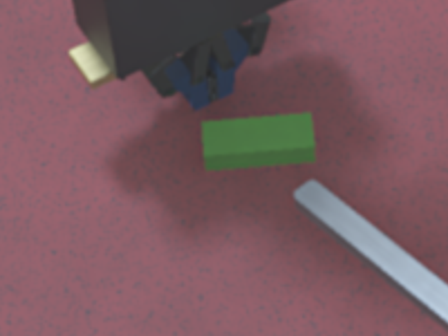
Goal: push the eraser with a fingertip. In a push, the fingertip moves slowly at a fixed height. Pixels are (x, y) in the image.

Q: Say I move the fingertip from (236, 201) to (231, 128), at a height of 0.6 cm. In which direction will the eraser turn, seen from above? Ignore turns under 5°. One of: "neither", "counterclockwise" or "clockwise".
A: clockwise

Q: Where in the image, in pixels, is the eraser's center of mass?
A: (258, 141)

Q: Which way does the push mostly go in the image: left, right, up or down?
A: up
